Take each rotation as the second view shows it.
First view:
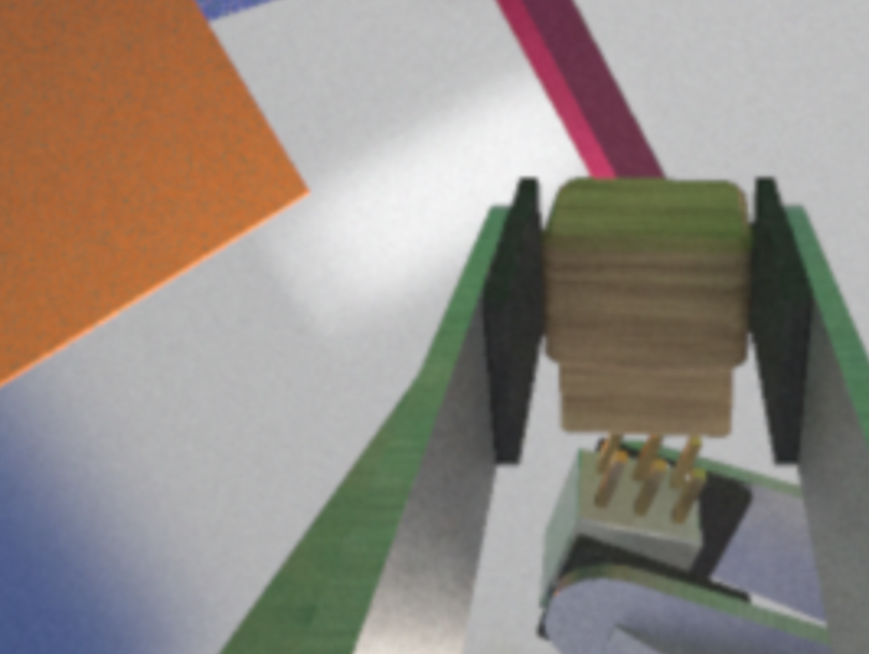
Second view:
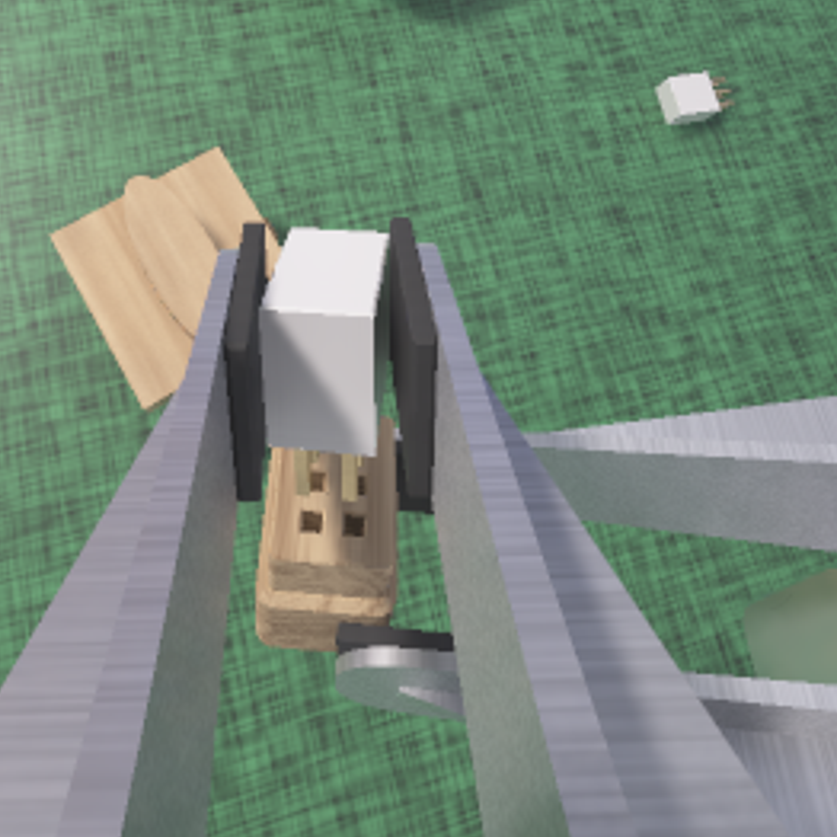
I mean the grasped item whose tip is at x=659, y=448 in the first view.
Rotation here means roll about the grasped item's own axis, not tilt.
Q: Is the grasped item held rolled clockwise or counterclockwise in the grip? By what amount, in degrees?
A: clockwise, 10°

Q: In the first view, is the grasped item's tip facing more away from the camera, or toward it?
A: toward
